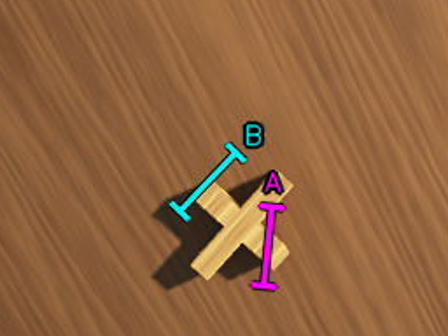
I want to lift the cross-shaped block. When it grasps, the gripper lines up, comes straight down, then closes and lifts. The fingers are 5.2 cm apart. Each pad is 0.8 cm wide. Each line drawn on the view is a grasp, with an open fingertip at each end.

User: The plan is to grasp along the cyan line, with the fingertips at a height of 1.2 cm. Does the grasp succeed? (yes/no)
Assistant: yes
